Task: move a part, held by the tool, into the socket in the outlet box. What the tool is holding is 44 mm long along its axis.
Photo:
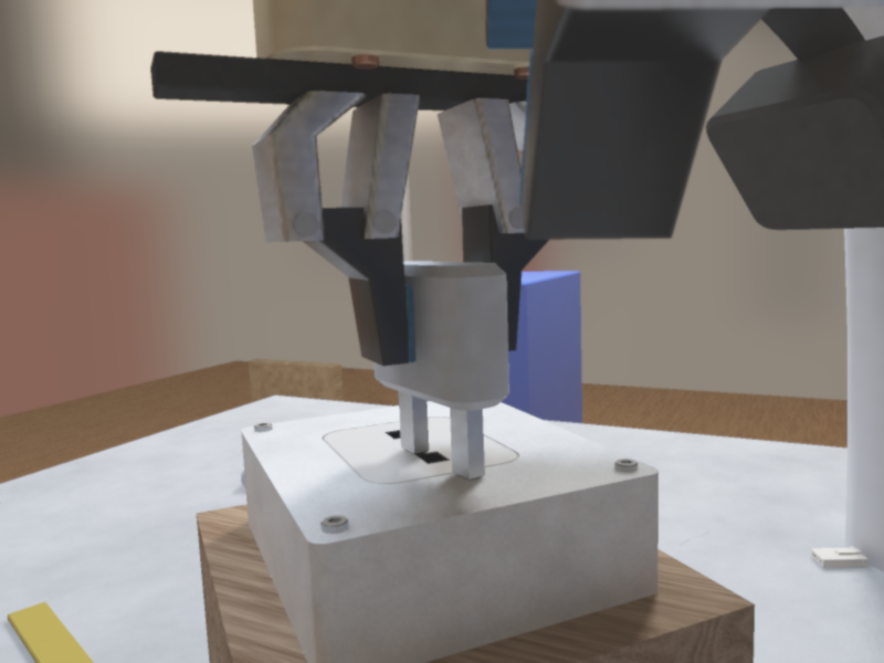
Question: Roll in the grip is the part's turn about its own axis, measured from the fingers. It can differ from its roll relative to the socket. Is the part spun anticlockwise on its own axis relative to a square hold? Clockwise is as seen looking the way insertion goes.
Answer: Yes
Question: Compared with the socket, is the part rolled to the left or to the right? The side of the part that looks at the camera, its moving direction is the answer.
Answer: Right
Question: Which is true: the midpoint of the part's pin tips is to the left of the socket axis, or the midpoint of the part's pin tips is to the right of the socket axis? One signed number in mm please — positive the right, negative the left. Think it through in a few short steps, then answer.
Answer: Lower end at [440, 462], socket at [414, 445]
Gap along the axis ≈ 0.2 mm
Pushed straight in, it lands at [440, 463]
Its miss has a component of 24.5 px to the right
Scale that way ≈ 4.32 px/mm
Offset = 24.5 / 4.32 = 5.7 mm
Final answer: 5.7
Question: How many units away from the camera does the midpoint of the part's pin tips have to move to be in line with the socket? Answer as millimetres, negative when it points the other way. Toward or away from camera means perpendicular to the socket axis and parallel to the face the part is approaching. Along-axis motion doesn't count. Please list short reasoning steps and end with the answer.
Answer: Lower end at [440, 462], socket at [414, 445]
Gap along the axis ≈ 0.2 mm
Pushed straight in, it lands at [440, 463]
Its miss has a component of 19.2 px nearer to the camera
Scale that way ≈ 1.32 px/mm
Offset = 19.2 / 1.32 = 14.5 mm
Final answer: 14.5
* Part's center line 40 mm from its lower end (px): [432, 282]
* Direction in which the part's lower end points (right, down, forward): [0.04, 0.99, 0.13]
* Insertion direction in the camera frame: [0.04, 0.99, 0.13]
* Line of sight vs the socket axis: 73 degrees
